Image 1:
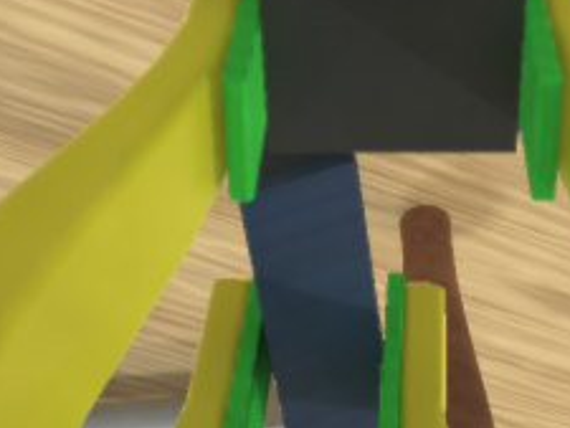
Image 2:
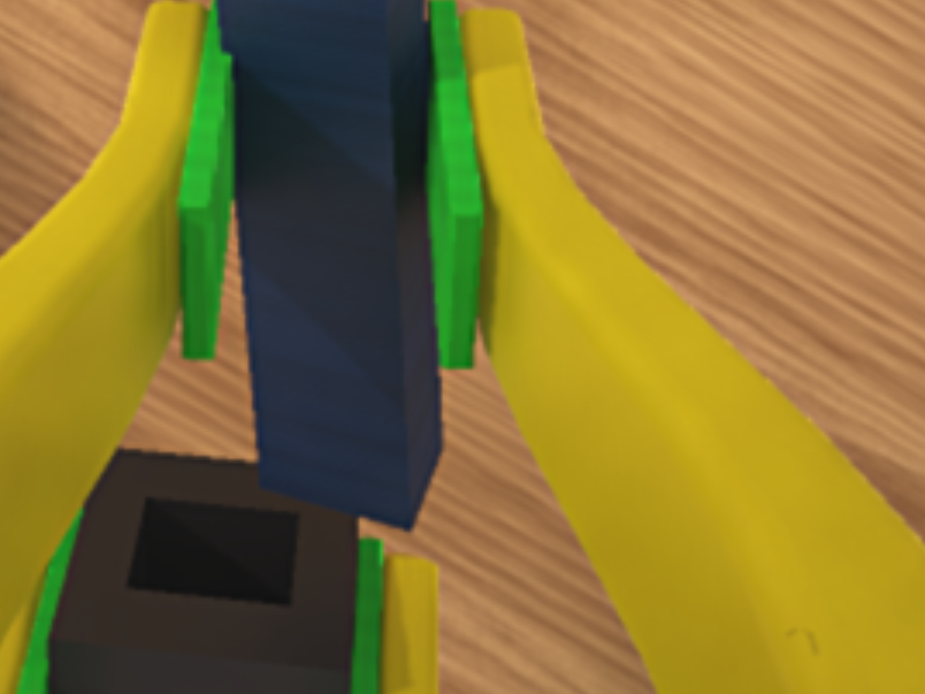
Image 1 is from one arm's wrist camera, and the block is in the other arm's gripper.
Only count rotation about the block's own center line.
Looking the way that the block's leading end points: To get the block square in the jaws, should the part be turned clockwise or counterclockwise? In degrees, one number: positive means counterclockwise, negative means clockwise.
20
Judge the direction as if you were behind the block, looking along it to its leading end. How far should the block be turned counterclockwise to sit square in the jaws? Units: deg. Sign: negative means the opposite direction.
20
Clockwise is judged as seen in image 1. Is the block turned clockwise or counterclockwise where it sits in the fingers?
counterclockwise
